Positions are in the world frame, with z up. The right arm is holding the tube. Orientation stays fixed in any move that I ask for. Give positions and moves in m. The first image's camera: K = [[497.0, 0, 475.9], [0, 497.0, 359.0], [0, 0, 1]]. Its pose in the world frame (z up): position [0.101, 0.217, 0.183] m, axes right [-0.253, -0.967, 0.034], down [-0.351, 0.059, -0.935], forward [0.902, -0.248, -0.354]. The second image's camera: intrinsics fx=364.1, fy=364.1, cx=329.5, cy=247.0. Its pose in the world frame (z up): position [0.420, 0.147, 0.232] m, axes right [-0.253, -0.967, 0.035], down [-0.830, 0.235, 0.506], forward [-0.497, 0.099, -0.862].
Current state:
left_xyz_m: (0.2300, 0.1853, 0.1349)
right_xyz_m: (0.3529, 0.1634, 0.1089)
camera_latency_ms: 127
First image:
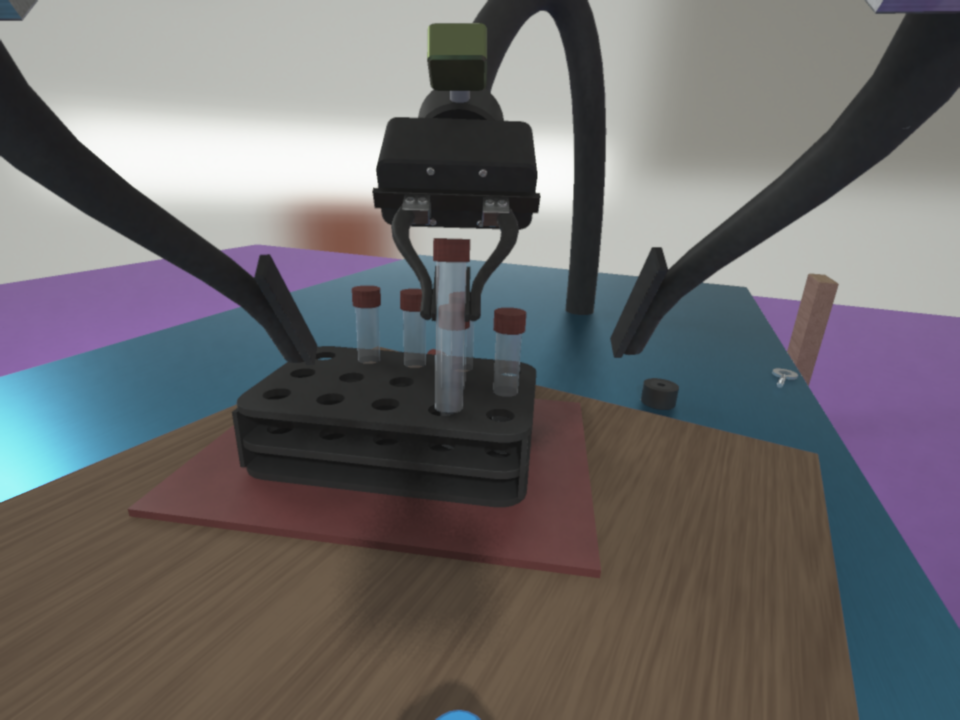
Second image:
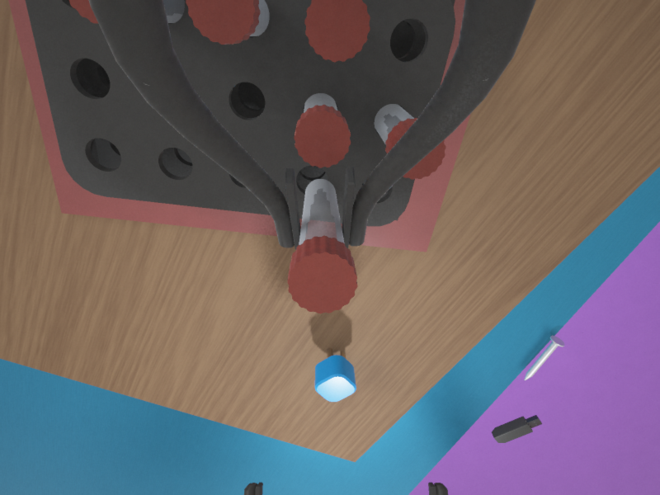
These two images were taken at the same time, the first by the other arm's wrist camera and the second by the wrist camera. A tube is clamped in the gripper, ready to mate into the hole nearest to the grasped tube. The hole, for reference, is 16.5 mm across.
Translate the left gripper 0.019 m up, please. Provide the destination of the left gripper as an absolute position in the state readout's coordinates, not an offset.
(0.2300, 0.1853, 0.1539)
